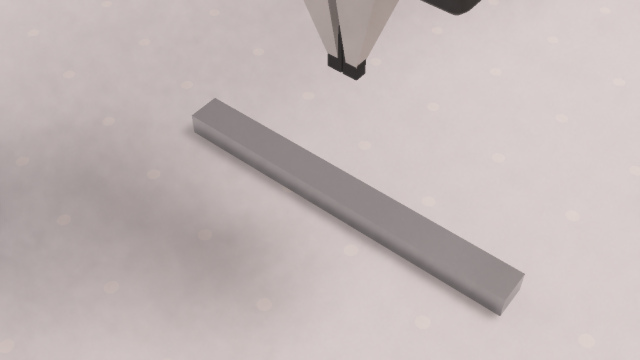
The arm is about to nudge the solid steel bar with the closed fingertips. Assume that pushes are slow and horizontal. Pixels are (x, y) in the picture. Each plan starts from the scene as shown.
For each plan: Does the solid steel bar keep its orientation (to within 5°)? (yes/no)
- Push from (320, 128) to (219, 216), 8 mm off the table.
no
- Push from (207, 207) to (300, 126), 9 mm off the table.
no
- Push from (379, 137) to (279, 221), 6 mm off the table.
no
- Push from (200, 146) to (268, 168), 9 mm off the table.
yes
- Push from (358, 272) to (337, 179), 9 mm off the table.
yes
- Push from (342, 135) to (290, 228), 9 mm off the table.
no
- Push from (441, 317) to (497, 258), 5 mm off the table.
no
